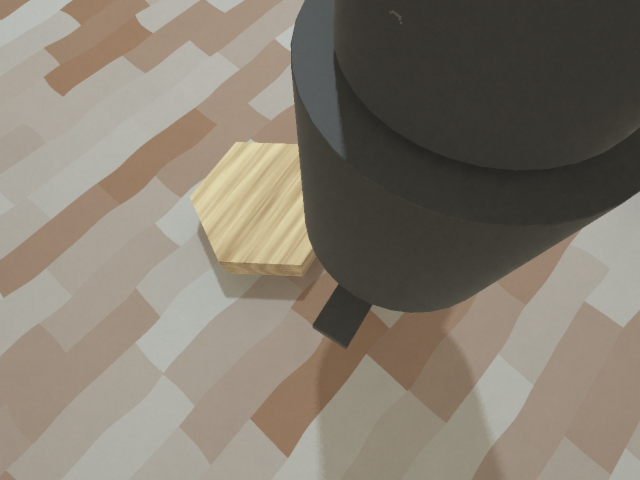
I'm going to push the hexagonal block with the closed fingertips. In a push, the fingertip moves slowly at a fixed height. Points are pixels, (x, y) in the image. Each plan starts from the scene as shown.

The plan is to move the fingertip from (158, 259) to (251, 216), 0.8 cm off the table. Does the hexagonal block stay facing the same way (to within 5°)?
Yes

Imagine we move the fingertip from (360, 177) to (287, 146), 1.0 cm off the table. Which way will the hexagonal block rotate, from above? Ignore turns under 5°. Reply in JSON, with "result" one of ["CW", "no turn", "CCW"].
{"result": "CCW"}

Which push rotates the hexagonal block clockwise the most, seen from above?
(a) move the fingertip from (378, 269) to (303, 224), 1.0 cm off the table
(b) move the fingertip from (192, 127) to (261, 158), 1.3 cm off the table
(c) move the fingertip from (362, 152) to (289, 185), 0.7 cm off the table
(b)

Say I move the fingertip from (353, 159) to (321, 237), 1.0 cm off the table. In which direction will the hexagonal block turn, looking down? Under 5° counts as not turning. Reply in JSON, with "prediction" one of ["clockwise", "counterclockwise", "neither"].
{"prediction": "clockwise"}

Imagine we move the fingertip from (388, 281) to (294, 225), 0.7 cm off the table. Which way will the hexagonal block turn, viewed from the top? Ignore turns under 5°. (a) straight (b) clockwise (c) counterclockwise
a

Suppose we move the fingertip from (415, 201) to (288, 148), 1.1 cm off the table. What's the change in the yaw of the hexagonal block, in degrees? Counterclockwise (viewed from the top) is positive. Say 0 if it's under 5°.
22

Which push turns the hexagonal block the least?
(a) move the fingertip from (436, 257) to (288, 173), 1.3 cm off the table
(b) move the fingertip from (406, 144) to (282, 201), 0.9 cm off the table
(b)

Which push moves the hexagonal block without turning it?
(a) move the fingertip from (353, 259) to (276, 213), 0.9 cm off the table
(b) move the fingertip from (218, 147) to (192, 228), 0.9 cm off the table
(a)

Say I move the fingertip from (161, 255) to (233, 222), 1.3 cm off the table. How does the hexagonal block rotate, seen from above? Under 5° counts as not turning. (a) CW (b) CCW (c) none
c
